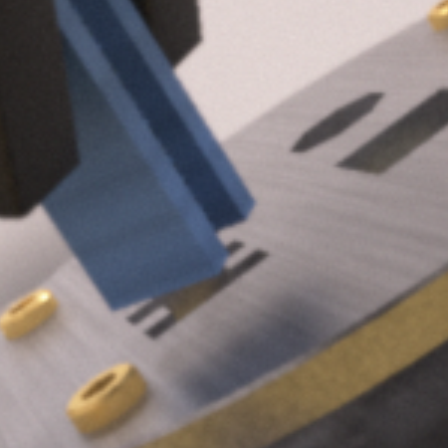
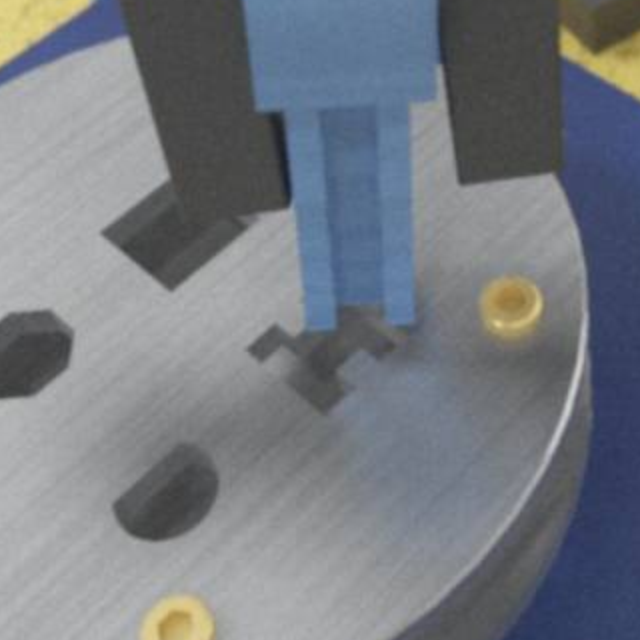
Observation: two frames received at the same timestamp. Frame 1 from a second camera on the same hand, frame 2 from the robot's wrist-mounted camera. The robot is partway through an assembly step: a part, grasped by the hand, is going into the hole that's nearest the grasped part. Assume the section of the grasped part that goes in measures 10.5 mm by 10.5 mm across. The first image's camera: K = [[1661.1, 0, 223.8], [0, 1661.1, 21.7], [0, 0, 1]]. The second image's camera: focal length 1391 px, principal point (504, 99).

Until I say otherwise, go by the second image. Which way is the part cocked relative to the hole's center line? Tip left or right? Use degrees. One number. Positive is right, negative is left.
-7
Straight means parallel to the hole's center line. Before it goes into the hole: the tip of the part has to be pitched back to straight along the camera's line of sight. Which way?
Away from the lens
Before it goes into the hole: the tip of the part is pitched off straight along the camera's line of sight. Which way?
Toward the lens
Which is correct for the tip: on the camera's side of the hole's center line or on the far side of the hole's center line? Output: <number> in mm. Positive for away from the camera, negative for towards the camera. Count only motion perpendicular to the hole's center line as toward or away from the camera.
2.8
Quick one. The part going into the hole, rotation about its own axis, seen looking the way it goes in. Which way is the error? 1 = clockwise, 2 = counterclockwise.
1
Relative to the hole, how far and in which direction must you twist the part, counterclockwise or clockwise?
Twist it 41° counterclockwise.
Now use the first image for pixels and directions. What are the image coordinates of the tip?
(185, 256)
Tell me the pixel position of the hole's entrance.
(195, 287)
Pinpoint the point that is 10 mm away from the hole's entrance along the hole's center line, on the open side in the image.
(130, 190)
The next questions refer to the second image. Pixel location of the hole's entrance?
(327, 342)
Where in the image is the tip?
(358, 286)
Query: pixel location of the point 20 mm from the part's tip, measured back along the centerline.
(350, 140)
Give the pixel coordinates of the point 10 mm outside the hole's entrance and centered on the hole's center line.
(310, 285)
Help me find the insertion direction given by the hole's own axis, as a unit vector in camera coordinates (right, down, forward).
[0.07, 0.68, 0.73]
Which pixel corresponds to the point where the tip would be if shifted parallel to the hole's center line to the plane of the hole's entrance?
(364, 308)
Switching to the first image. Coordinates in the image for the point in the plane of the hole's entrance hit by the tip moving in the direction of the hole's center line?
(211, 295)
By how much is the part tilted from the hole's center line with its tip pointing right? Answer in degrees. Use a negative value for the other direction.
-1
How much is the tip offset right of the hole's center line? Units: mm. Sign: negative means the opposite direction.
0.7
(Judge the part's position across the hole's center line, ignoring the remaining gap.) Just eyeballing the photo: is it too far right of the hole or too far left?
It's too far right.
